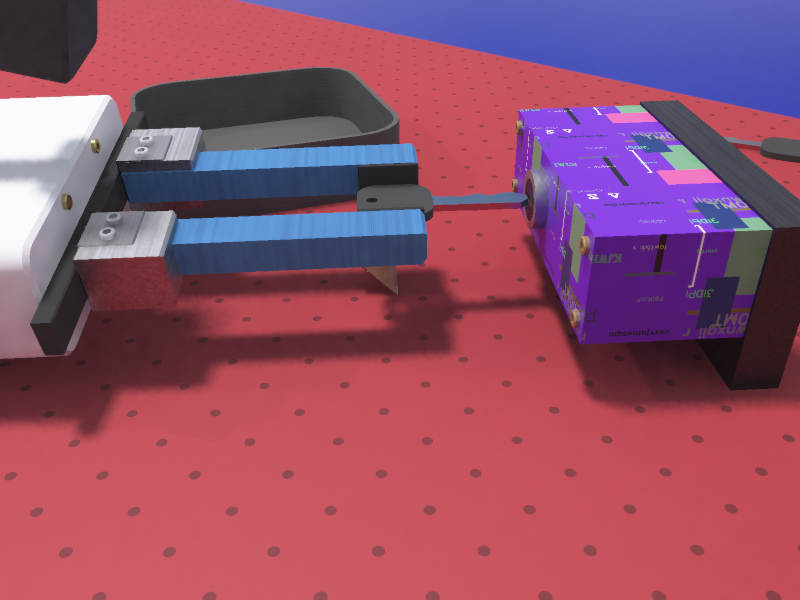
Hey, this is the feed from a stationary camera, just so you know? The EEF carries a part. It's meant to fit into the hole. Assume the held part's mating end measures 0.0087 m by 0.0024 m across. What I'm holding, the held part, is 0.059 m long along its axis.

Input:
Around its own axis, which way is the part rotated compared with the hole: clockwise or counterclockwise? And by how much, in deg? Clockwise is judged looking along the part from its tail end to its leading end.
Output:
0 deg
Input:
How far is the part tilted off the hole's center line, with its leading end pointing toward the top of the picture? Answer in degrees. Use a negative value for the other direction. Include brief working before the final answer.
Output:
Leading end at [527, 199]
50 mm back along its center line: [382, 204]
If it were straight, that would be at [382, 205]
The difference has a component of 1.1 px toward the top of the picture
At about 2.94 px/mm, that's 1.1 / 2.94 = 0.4 mm
Its tail end leans asin(0.4 / 50) = 0° that way
Answer: 0
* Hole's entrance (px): [529, 199]
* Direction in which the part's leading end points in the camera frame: [1.00, -0.04, 0.04]
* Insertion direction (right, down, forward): [1.00, -0.04, 0.03]
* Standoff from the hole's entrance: 1.3 mm
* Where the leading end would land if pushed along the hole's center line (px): [530, 199]
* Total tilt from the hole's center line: 1 deg
